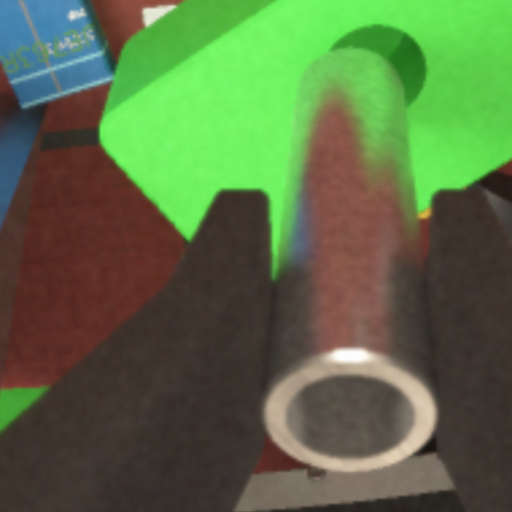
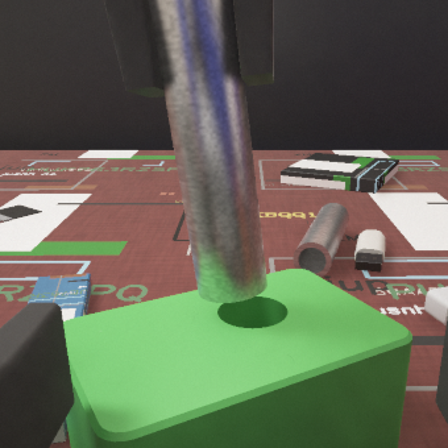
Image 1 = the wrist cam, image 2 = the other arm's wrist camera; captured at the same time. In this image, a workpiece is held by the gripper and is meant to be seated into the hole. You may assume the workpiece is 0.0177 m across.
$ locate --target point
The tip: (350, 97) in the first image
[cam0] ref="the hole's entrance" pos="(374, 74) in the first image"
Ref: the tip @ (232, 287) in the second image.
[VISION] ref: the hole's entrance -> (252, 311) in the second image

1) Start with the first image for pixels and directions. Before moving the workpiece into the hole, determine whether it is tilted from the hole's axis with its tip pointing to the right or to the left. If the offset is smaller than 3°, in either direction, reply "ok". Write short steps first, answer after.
Tip at (350, 97)
50 mm back along its center line: (350, 294)
If it were straight, that would be at (400, 293)
The difference has a component of 48.5 px to the left
At about 8.7 px/mm, that's 48.5 / 8.7 = 5.6 mm
Its rear end leans asin(5.6 / 50) = 6° that way, so its tip points to the right
Answer: right
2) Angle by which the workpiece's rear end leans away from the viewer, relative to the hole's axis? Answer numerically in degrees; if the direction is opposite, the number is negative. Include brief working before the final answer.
Tip at (350, 97)
50 mm back along its center line: (350, 294)
If it were straight, that would be at (400, 293)
The difference has a component of 10.1 px toward the viewer
At about 6.57 px/mm, that's 10.1 / 6.57 = 1.5 mm
Its rear end leans asin(1.5 / 50) = 2° that way, so its tip points away from the viewer
Answer: -2
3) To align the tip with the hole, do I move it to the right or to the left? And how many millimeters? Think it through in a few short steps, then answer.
Tip at (350, 97), hole at (374, 74)
Gap along the axis ≈ 7.0 mm
Pushed straight in, it lands at (345, 78)
Its miss has a component of 29.0 px to the left
Scale that way ≈ 5.84 px/mm
Offset = 29.0 / 5.84 = 5.0 mm
Answer: right, 5.0 mm
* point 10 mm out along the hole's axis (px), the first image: (383, 100)
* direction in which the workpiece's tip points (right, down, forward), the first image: [0.00, -0.49, 0.87]
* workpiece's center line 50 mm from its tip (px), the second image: (203, 80)
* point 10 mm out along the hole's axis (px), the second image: (252, 275)
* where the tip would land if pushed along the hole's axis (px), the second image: (233, 311)
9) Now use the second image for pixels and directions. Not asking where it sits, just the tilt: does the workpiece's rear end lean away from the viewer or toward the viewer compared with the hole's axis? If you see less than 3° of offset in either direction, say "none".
none
